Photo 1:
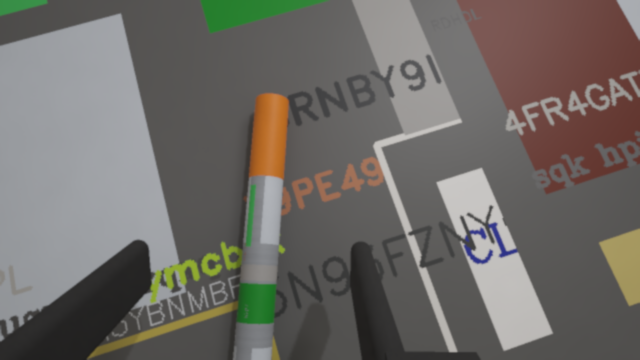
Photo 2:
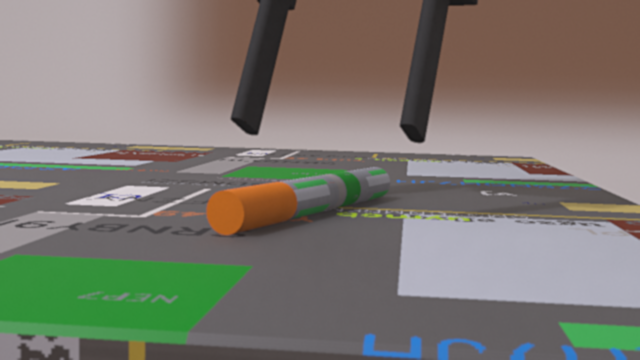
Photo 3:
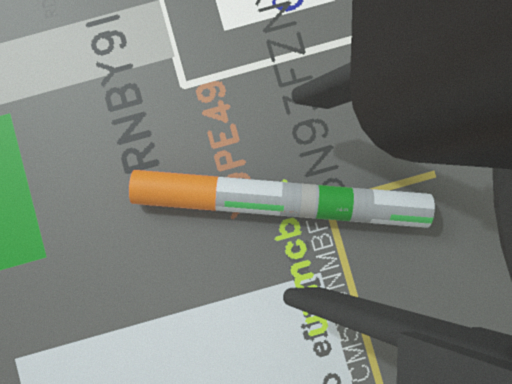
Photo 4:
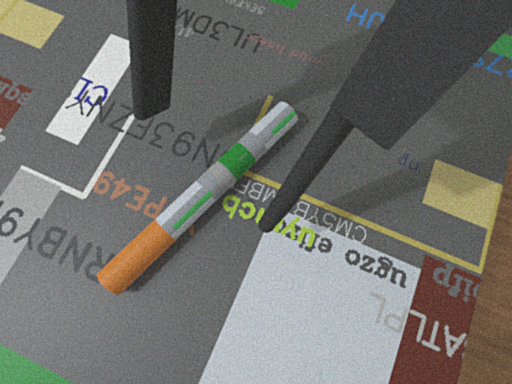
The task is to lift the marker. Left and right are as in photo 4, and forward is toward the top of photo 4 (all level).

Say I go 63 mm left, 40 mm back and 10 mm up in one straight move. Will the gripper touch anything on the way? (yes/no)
no
